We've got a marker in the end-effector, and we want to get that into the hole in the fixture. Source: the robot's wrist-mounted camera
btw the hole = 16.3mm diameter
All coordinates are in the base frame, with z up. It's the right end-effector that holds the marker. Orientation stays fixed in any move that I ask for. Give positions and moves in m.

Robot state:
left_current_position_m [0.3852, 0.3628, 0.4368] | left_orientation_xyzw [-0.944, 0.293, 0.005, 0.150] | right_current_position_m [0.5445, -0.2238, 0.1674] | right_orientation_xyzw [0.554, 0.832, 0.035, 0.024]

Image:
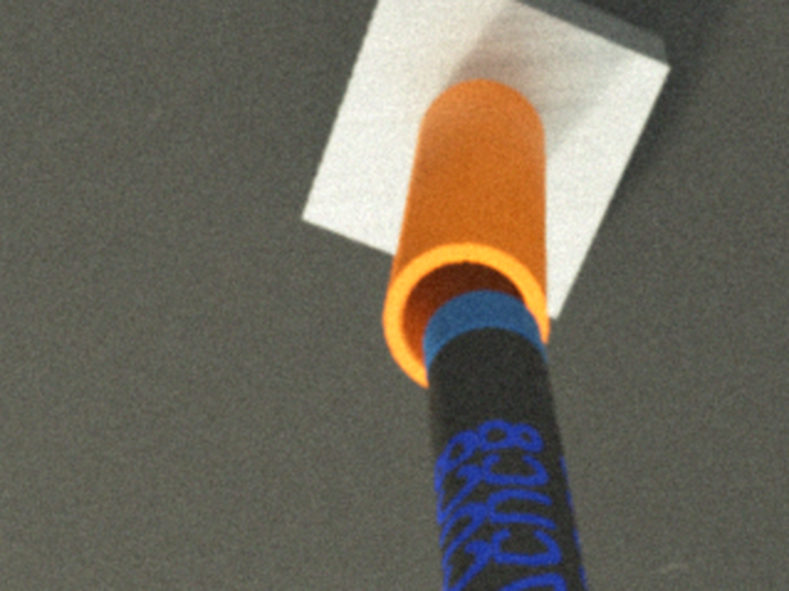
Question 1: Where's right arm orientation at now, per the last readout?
[0.554, 0.832, 0.035, 0.024]
